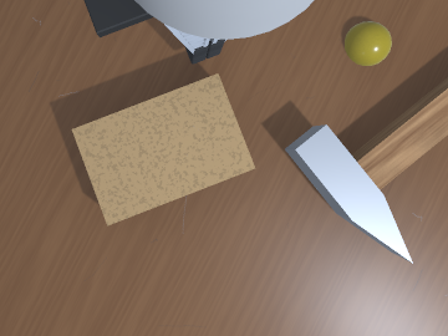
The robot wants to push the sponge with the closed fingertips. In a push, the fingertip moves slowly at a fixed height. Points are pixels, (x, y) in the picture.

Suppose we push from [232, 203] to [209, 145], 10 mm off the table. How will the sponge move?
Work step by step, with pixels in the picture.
In the picture, it goes mostly up.
The center of mass is at [164, 148].
The push's line passes right of the center of mass.
Pushing up, right of the center of mass, turns it counterclockwise.
Answer: It slides, and turns counterclockwise by about 20° (seen from above).
